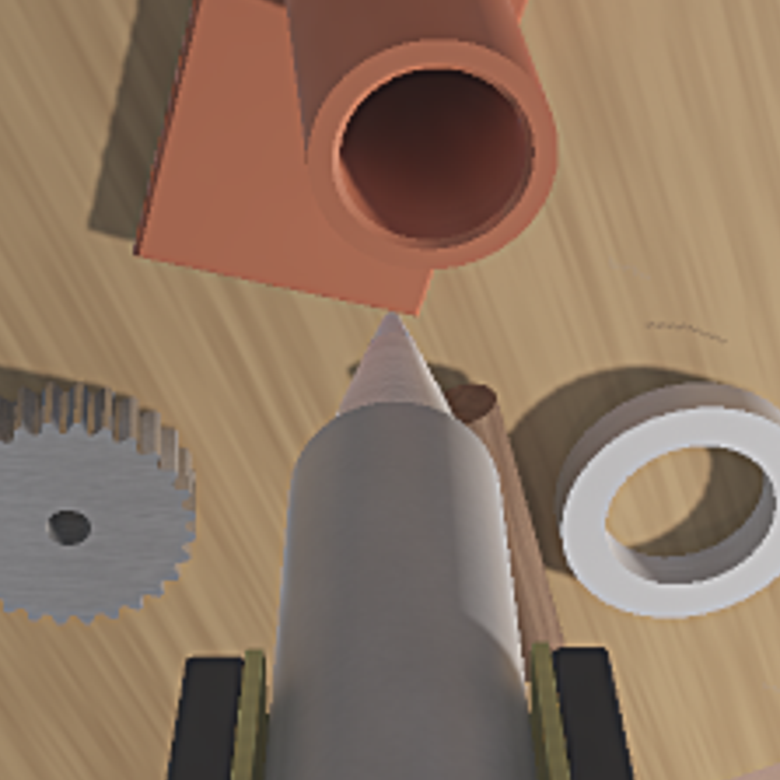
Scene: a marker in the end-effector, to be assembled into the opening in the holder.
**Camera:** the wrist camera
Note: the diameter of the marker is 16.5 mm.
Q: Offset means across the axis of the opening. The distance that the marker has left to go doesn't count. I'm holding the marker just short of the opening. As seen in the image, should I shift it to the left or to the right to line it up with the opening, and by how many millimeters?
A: To the right, 7.1 mm

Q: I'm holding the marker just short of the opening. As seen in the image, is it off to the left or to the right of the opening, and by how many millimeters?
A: To the left, 7.1 mm

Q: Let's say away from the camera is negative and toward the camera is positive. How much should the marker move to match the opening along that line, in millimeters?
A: +13.6 mm
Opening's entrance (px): x=434, y=159
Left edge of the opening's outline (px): x=341, y=178
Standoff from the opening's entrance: 4.0 mm
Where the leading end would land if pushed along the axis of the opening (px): x=387, y=298
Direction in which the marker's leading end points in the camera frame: [-0.06, -0.47, 0.88]
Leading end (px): x=391, y=319
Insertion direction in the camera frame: [-0.14, -0.61, 0.78]
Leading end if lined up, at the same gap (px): x=439, y=179

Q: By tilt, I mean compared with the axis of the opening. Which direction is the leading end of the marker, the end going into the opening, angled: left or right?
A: right

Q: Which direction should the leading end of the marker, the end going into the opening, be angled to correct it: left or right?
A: left

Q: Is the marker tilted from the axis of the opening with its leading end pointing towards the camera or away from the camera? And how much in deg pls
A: Away, 10°

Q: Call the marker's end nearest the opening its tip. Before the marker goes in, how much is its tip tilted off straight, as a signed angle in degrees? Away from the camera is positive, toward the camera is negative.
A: +10°
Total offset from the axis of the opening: 15.4 mm
